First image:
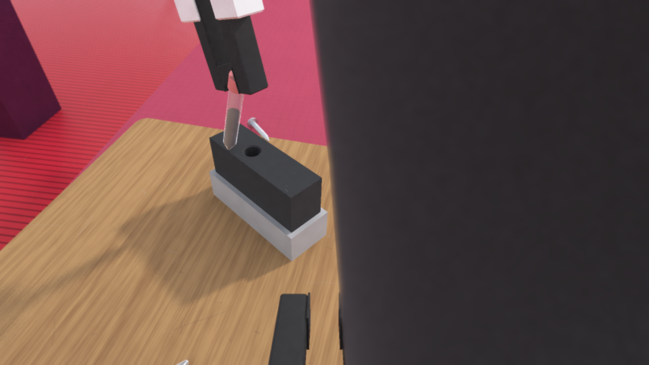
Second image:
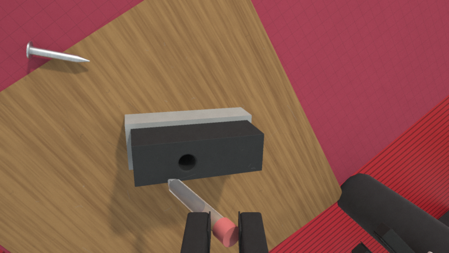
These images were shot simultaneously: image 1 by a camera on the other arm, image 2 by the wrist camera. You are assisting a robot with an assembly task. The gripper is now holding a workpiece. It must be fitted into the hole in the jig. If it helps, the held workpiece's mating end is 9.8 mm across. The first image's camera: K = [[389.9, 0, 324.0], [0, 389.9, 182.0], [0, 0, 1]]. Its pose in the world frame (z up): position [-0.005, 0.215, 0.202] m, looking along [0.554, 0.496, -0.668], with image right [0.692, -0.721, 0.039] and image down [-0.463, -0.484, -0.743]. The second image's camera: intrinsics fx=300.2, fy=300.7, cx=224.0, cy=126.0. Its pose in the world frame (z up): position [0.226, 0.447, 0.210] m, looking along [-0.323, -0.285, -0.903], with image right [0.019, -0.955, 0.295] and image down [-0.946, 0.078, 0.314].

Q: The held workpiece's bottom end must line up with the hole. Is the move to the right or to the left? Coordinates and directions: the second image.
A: right
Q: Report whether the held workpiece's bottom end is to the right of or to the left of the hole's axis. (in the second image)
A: left
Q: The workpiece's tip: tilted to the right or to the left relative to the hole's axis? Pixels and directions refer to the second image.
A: left
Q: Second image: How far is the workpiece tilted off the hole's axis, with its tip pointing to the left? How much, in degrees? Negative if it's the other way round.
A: +18
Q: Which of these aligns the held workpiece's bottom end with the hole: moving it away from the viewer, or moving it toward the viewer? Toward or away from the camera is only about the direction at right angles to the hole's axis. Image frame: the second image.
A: toward
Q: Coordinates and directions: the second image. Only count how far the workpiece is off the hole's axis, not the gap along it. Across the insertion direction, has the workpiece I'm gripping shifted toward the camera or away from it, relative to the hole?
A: It has shifted away from the camera.
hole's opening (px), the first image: (252, 150)
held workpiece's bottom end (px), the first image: (228, 148)
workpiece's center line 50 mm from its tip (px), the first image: (235, 102)
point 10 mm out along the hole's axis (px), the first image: (250, 140)
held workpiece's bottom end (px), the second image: (169, 180)
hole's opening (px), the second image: (187, 163)
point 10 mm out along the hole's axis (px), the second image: (190, 169)
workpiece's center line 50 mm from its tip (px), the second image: (208, 215)
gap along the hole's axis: 0.5 mm
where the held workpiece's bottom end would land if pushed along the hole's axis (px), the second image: (169, 180)
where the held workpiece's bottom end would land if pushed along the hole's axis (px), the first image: (228, 149)
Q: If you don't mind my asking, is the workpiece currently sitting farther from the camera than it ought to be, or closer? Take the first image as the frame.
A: farther
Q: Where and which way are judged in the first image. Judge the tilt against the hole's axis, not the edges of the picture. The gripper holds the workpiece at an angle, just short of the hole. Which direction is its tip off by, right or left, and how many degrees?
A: Left, 10 degrees
